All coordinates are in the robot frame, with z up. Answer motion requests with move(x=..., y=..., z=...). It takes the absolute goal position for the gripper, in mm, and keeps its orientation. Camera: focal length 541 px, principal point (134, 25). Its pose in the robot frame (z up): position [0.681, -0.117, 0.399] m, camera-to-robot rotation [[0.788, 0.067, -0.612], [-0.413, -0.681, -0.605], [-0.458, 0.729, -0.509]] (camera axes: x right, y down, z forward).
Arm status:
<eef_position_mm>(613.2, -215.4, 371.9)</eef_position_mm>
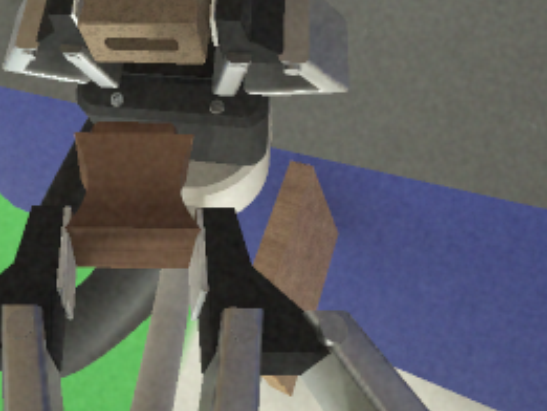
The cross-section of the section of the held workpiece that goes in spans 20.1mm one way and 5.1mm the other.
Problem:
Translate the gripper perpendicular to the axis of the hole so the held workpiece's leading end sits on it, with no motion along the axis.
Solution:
move(x=610.4, y=-214.4, z=372.8)
